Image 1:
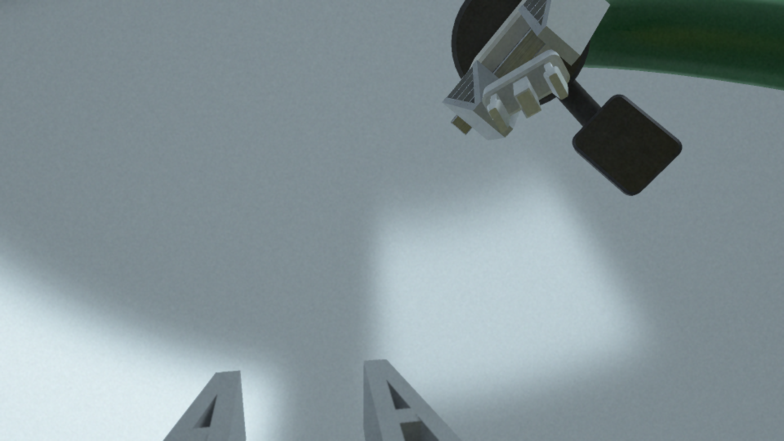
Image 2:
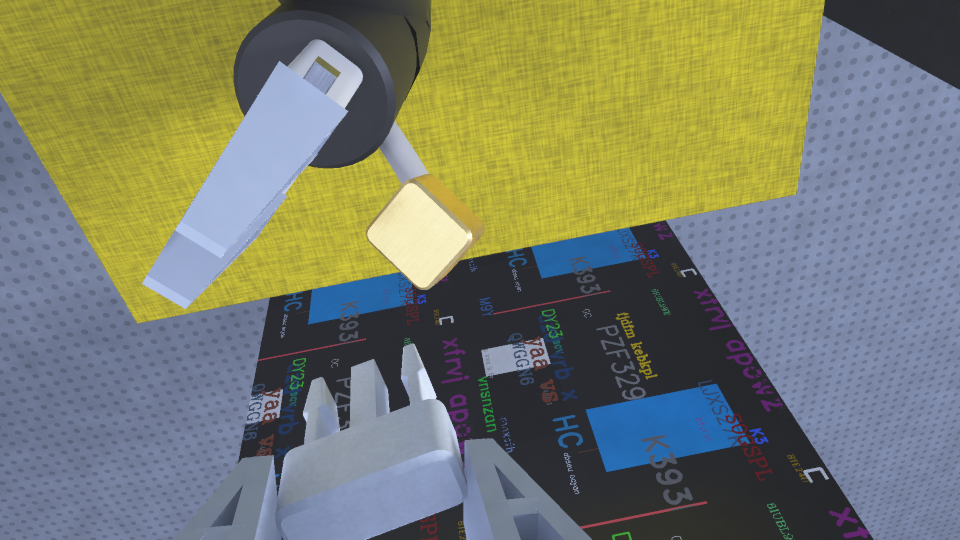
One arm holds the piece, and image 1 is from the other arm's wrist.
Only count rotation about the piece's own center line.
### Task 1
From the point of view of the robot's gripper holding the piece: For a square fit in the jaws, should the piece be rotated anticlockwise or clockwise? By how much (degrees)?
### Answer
clockwise, 19°

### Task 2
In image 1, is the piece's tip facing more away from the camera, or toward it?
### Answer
toward
